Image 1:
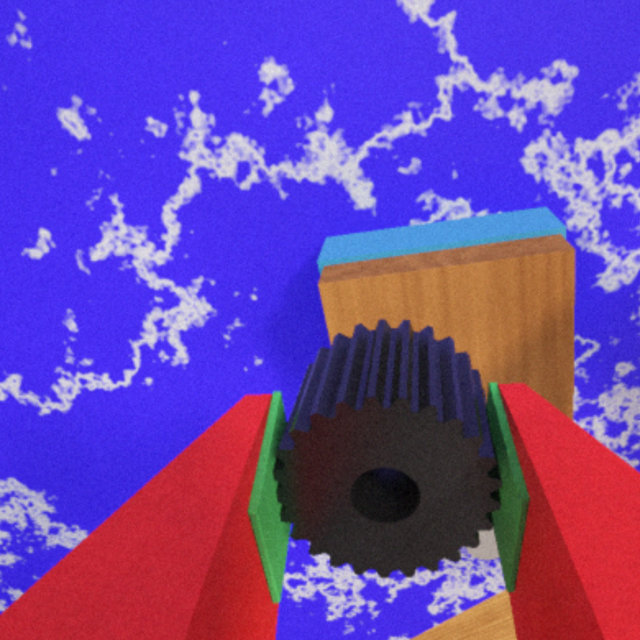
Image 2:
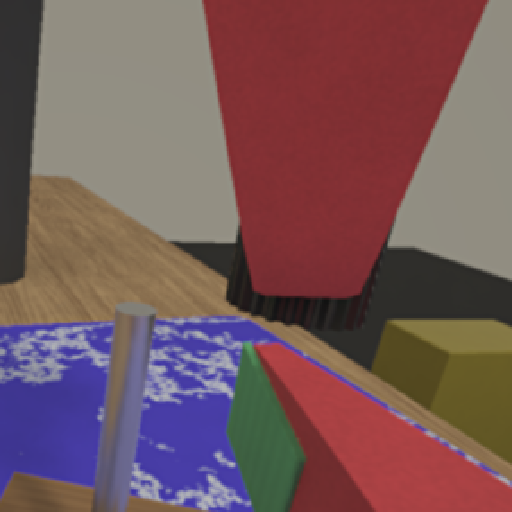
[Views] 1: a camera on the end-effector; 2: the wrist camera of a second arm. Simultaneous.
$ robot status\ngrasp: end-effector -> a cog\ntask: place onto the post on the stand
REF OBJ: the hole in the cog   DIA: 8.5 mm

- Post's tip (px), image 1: [488, 543]
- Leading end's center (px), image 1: [392, 403]
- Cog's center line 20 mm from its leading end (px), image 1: [385, 488]
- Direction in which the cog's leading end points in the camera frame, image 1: [0.04, -0.48, 0.88]
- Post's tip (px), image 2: [136, 308]
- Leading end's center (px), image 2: [292, 308]
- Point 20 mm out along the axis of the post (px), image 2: [149, 207]
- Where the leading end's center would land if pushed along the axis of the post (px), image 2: [291, 311]
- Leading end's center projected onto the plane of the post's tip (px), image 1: [392, 401]
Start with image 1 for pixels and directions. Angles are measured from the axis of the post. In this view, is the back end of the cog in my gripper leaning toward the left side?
Yes
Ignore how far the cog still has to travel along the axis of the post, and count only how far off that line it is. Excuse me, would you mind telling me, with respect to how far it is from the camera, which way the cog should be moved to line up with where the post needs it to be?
Farther from the camera
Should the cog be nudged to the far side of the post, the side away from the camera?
Yes
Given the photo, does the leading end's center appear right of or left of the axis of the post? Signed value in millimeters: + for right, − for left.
-12.9
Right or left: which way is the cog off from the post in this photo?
It's off to the left.
